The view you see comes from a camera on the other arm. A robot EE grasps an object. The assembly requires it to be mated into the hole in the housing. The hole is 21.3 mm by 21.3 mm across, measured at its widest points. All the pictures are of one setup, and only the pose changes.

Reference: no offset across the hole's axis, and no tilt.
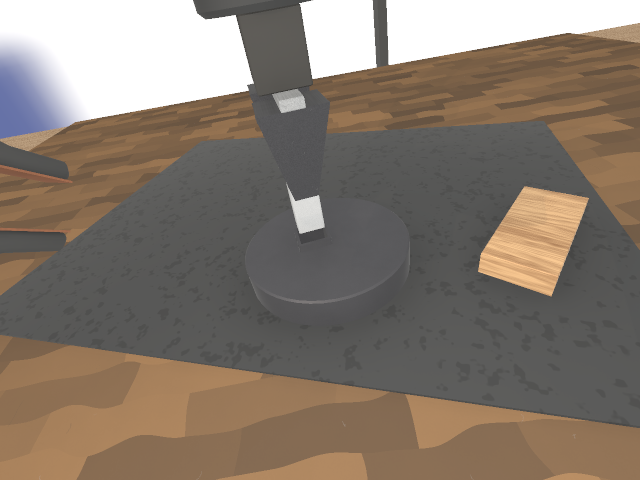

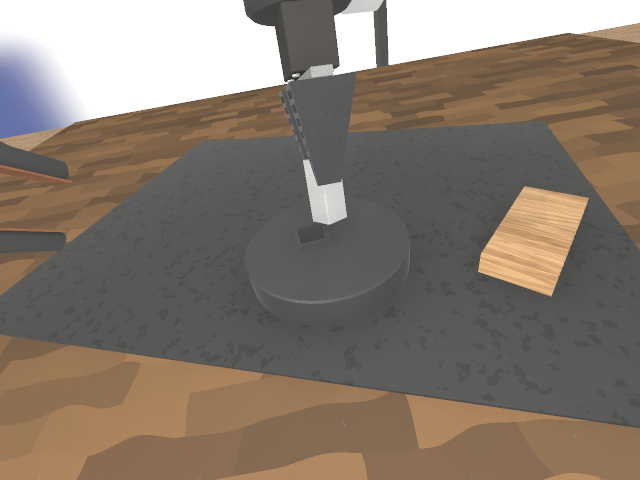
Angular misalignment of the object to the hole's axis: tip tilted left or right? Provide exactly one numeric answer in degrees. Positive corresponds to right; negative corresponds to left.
-1.9
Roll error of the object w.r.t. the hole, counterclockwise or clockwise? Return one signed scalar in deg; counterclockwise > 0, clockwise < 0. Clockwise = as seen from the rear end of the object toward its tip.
31.1
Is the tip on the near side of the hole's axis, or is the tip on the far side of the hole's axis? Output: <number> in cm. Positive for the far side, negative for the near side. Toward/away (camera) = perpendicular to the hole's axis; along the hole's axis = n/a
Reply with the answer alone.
0.3
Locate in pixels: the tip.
[330, 218]
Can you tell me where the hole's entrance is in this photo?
[311, 232]
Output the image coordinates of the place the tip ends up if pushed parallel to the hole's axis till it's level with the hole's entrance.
[331, 226]
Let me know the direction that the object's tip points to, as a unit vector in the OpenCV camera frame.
[0.14, 0.93, 0.35]

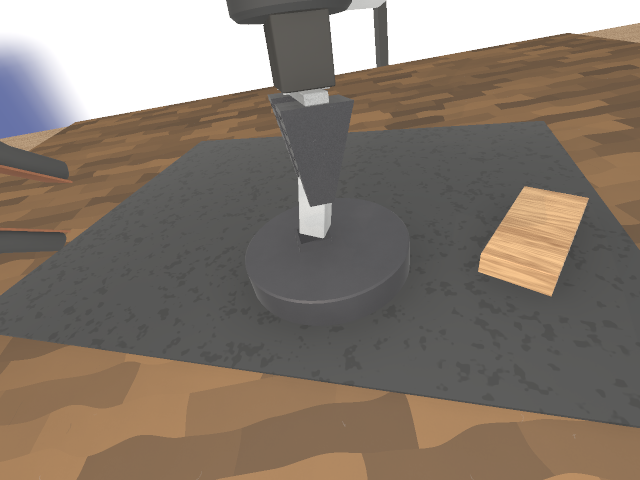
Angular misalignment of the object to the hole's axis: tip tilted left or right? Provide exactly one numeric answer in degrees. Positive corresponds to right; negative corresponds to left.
-9.6
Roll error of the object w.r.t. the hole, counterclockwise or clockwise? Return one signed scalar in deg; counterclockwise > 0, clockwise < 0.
-31.0
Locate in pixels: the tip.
[315, 228]
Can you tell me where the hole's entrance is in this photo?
[311, 232]
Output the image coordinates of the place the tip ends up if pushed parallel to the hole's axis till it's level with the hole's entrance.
[316, 232]
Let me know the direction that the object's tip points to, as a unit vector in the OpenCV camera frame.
[-0.03, 0.77, 0.64]

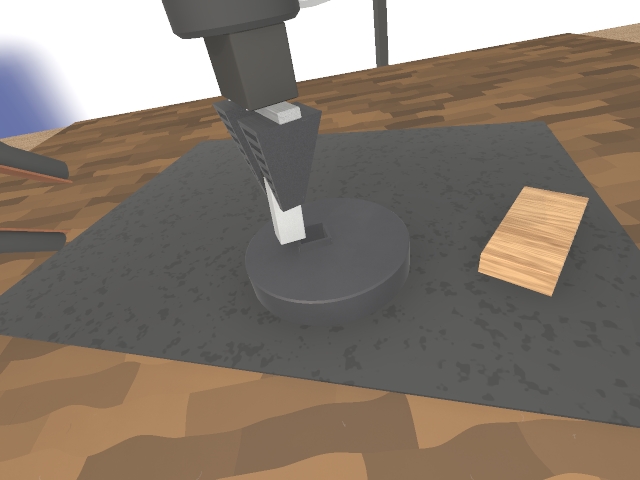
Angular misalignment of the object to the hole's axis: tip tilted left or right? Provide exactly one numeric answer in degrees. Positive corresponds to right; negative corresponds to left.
-3.8
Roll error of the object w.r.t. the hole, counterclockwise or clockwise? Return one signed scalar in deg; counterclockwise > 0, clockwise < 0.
8.4
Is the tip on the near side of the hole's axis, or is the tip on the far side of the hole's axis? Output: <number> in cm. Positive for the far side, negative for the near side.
0.0
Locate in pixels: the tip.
[290, 235]
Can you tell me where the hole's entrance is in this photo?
[311, 232]
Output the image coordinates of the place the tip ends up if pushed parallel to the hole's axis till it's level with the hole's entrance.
[291, 238]
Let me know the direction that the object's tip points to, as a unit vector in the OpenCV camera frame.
[0.10, 0.85, 0.52]

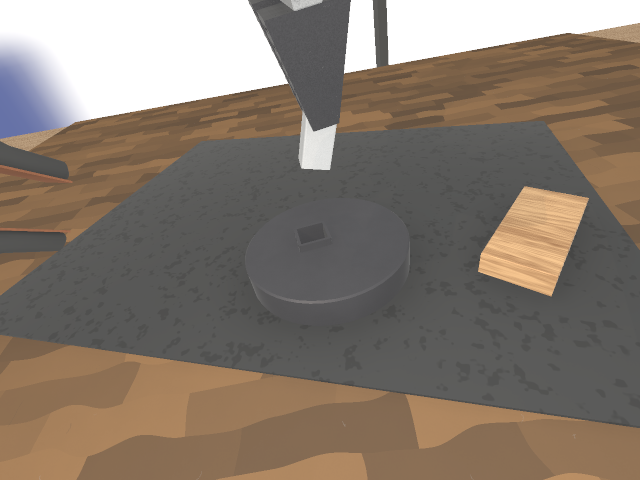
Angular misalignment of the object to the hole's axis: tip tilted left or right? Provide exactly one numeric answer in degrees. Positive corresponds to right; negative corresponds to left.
-16.3
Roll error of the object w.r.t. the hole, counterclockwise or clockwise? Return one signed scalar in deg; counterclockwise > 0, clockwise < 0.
-3.9
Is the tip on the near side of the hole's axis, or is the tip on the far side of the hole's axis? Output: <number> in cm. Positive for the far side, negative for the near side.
0.1
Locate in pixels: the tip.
[313, 163]
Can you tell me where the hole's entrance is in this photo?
[311, 232]
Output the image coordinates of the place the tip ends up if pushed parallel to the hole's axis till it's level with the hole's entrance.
[326, 229]
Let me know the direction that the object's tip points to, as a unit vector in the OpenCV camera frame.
[-0.14, 0.82, 0.55]

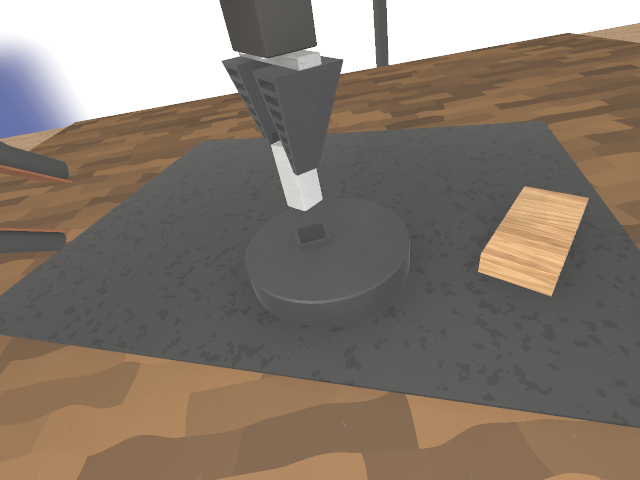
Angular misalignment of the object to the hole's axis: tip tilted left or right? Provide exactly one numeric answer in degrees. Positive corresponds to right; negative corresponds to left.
1.4
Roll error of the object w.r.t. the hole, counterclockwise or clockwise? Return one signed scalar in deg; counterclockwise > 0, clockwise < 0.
35.0
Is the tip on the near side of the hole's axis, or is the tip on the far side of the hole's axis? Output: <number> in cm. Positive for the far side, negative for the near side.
0.5
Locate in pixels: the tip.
[305, 202]
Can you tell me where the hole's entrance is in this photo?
[311, 232]
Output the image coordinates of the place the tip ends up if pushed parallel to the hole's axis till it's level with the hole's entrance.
[311, 229]
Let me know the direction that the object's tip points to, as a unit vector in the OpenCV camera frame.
[0.17, 0.81, 0.56]

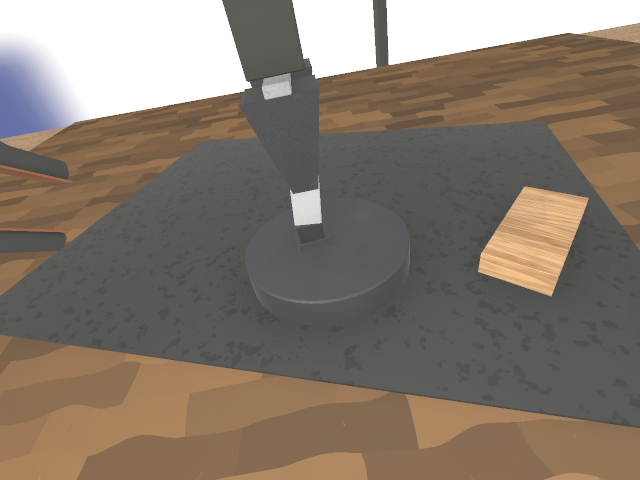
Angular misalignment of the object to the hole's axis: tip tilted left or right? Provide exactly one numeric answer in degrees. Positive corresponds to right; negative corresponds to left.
-5.4
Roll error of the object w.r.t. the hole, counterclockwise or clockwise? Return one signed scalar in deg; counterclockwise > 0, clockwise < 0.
-8.2
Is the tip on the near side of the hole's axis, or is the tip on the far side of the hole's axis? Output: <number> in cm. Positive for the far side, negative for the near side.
-0.4
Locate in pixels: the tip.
[307, 216]
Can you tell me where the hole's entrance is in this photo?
[311, 232]
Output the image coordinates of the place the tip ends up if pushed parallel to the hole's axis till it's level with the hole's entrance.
[311, 236]
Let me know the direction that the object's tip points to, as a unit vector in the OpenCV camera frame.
[0.04, 0.76, 0.65]

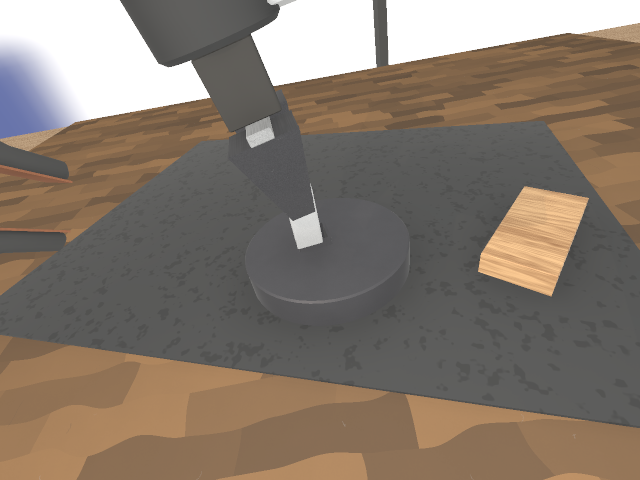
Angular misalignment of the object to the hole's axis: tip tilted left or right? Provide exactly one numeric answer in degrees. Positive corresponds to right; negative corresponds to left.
0.7
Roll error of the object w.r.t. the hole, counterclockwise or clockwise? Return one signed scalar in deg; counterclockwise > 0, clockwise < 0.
0.4
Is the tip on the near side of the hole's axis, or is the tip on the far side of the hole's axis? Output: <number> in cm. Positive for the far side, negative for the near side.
-0.7
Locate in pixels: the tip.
[308, 238]
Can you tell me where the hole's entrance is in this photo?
[311, 232]
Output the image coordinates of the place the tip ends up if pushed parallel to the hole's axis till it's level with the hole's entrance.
[308, 238]
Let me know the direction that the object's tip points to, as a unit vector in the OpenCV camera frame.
[0.15, 0.77, 0.62]
